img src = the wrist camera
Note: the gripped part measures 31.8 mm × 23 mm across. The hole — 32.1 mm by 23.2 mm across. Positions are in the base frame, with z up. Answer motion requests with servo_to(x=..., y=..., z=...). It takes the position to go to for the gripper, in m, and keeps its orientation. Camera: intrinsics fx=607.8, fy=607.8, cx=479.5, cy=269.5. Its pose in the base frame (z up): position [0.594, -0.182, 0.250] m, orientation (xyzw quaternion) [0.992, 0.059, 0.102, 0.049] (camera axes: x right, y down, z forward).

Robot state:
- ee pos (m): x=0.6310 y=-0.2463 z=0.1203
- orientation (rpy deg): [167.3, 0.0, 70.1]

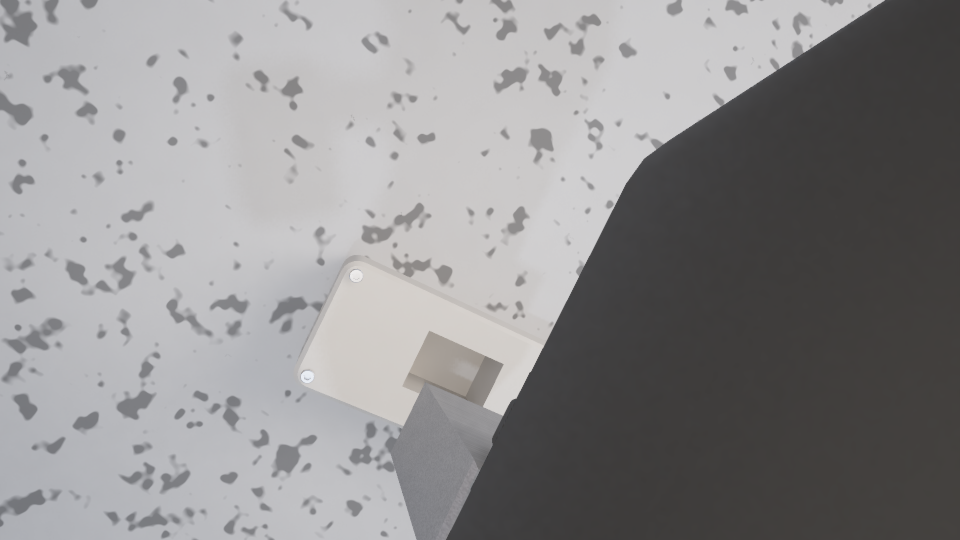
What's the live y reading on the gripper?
-0.2463 m
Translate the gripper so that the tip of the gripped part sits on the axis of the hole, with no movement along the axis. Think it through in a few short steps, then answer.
Now at x=0.6310 y=-0.2463 z=0.1203
Move by x=0.0066 y=0.0056 z=0.0000
x: 0.6310 + 0.0066 = 0.6376
y: -0.2463 + 0.0056 = -0.2407
z: 0.1203 + 0.0000 = 0.1203
Final answer: servo_to(x=0.6376, y=-0.2407, z=0.1203)
